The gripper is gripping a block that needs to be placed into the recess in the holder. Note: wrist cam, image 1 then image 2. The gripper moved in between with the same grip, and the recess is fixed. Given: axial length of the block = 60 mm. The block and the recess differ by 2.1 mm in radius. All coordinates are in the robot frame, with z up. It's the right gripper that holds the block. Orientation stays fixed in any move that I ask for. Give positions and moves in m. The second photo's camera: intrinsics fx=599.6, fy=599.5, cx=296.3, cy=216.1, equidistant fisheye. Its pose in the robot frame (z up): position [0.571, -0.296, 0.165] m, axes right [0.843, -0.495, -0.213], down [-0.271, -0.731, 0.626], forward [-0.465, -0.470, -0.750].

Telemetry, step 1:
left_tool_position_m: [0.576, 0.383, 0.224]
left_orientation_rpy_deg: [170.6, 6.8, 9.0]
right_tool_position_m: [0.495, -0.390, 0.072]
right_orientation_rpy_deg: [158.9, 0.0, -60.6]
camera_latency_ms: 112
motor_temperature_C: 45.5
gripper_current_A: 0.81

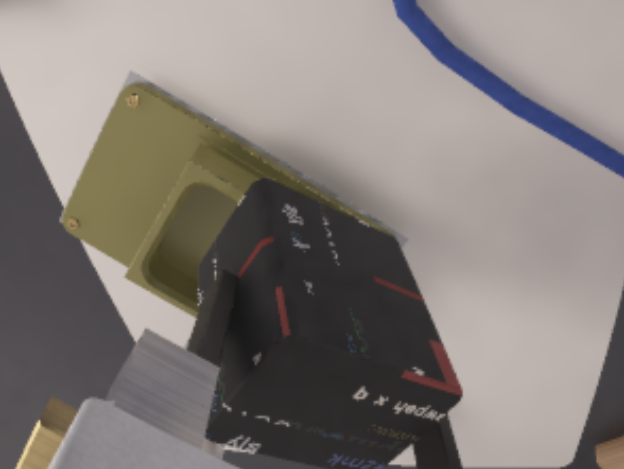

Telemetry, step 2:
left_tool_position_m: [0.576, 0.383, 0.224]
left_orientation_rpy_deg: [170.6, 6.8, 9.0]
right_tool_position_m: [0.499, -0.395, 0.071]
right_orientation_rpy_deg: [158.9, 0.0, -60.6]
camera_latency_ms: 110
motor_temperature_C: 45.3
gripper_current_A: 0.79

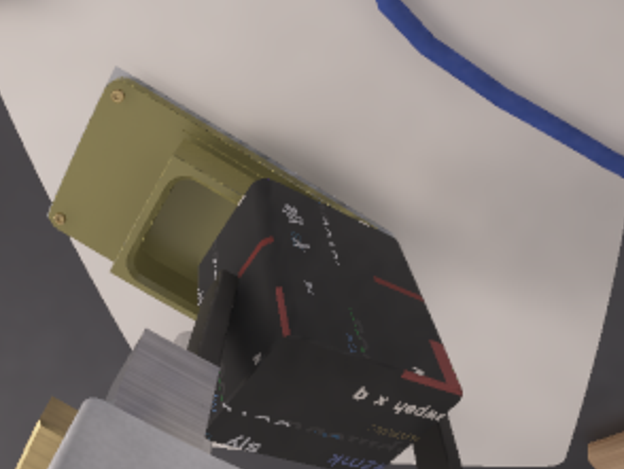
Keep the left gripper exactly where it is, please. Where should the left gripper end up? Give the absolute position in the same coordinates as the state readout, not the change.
[0.576, 0.383, 0.224]
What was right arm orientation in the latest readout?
[158.9, 0.0, -60.6]
